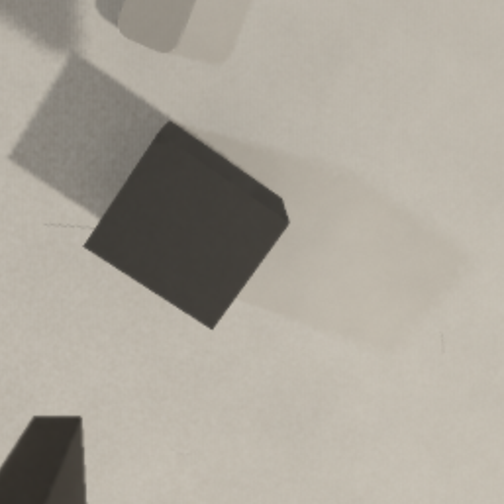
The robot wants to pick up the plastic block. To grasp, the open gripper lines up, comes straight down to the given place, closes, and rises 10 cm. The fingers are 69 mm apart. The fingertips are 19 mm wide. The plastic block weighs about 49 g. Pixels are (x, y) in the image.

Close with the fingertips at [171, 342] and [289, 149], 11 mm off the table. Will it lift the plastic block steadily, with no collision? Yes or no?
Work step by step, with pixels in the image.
Way in: clear.
The fingers overlap it by 26 mm from their tips.
Width at the pads: 36 mm
Once gripped, the pads press on it head-on.
Weight: about 49 g
Center of mass: [190, 220], 16 mm horizontally from the middle of where it's gripped
The pads can hold that.
Answer: Yes
